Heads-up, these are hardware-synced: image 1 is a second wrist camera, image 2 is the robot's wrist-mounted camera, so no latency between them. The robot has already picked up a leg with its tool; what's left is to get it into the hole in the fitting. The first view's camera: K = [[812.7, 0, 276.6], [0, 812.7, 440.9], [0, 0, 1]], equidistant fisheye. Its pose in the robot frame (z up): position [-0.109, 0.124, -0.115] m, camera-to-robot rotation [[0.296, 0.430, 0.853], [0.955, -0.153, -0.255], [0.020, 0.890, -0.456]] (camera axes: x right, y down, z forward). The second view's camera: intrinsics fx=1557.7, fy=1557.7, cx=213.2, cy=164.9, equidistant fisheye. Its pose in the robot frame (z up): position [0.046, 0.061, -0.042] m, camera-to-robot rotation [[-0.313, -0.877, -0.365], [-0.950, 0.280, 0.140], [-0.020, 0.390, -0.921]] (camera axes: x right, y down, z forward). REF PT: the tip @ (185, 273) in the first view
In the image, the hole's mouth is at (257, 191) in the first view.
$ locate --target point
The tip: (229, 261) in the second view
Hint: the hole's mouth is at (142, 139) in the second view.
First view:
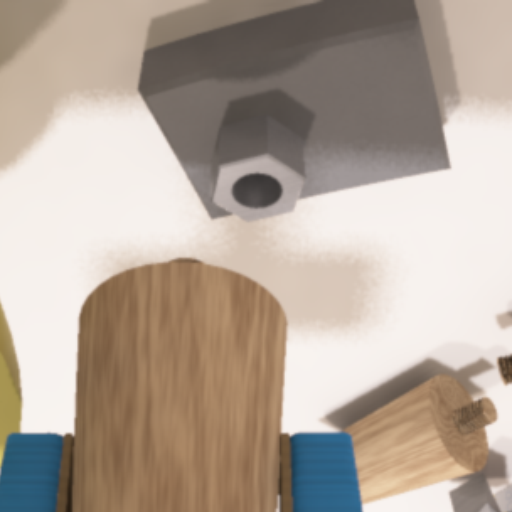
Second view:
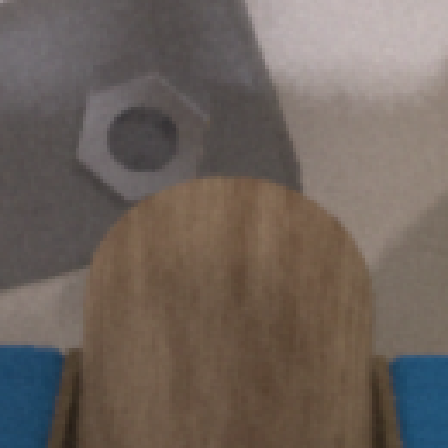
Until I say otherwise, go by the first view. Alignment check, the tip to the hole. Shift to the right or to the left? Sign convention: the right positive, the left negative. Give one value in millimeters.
+11

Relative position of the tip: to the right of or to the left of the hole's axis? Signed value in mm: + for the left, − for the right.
+11

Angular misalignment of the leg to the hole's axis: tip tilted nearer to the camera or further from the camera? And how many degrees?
1° further

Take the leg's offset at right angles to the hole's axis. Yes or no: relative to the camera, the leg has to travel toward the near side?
No

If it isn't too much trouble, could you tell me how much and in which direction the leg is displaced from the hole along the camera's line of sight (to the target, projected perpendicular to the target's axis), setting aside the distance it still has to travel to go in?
4 mm toward the camera
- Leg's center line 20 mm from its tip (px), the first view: (179, 388)
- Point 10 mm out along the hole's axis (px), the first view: (257, 234)
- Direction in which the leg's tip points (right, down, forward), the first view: [-0.02, -0.88, 0.47]
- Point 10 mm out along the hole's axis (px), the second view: (137, 173)
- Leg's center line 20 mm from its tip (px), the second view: (227, 357)
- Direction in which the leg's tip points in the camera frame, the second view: [0.02, -0.41, 0.91]
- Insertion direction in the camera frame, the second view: [0.02, -0.39, 0.92]
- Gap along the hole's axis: 22 mm
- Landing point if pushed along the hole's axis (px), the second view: (231, 179)
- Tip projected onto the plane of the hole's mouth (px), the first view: (192, 170)
